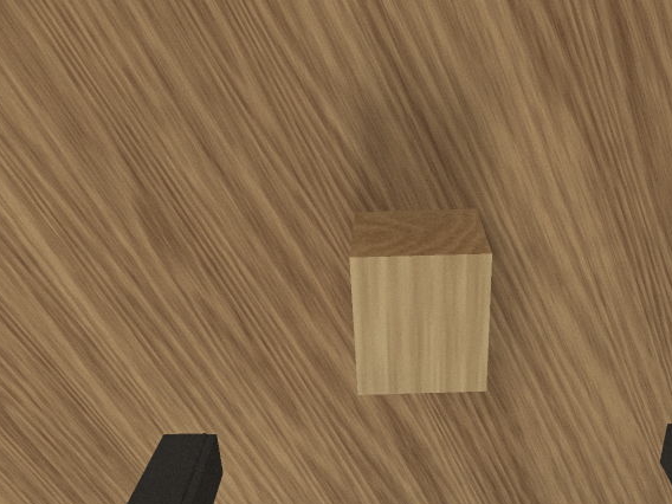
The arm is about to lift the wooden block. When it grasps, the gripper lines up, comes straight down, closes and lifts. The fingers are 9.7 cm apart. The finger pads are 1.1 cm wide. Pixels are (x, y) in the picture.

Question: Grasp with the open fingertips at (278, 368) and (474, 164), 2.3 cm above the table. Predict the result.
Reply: It slips out as the fingers close.
